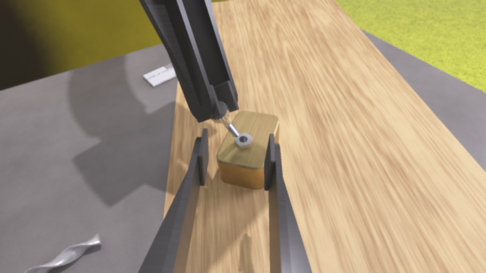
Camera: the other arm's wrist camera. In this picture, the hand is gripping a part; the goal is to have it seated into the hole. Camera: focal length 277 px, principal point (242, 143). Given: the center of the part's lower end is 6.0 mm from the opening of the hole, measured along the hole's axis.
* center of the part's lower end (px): (235, 134)
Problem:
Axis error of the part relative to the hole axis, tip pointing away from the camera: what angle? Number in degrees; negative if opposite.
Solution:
21
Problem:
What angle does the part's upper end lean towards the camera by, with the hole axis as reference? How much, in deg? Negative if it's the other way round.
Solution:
21
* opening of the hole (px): (243, 139)
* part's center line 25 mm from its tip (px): (224, 118)
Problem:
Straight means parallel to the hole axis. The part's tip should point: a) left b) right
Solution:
a
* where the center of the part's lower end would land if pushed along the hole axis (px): (236, 140)
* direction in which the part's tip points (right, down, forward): [0.26, 0.34, 0.90]
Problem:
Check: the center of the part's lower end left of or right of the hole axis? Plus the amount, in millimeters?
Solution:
left, 5 mm
